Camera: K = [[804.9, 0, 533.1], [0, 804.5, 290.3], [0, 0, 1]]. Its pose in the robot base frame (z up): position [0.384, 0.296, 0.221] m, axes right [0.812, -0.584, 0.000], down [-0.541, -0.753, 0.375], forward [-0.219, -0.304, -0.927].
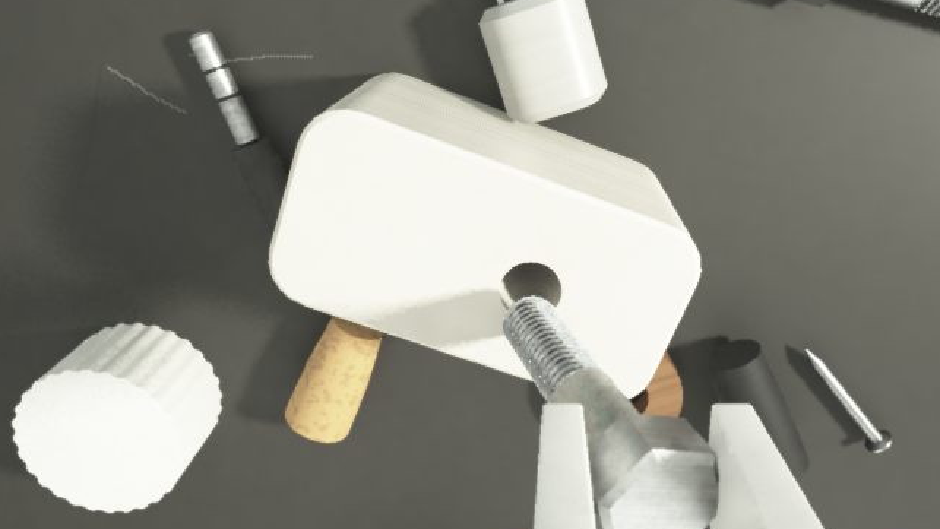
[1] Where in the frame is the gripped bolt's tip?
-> [528, 320]
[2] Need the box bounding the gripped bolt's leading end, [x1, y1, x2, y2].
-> [502, 295, 554, 345]
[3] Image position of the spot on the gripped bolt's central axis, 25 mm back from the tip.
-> [571, 380]
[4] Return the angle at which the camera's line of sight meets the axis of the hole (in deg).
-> 22
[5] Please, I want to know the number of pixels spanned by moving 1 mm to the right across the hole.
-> 4.7
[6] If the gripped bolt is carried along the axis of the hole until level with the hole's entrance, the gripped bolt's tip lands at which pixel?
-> [528, 308]
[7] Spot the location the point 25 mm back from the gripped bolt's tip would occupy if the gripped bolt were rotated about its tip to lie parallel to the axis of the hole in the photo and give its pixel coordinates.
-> [527, 377]
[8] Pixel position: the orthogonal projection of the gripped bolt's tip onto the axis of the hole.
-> [530, 303]
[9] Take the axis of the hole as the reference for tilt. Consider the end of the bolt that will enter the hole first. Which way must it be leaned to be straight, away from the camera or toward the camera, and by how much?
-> Away from the camera, 3°
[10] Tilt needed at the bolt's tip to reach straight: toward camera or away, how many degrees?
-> Away, 3°
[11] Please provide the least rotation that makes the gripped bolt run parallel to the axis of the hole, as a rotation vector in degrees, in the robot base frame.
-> [-13, -13, 0]
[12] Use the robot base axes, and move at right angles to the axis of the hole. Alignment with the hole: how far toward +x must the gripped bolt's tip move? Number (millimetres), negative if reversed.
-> 3
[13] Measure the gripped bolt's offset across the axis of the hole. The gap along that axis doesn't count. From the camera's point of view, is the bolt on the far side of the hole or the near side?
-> The far side
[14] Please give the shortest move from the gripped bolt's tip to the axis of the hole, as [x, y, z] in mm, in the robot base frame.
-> [2.7, 3.0, 0.0]
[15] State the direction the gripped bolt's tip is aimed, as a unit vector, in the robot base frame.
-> [-0.23, 0.23, -0.95]
